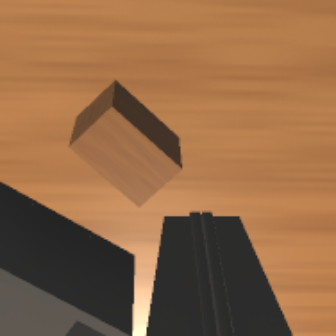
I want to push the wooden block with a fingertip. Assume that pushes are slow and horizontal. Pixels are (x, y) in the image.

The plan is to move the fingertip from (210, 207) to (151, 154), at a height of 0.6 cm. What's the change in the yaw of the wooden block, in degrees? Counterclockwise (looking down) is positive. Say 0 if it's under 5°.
0
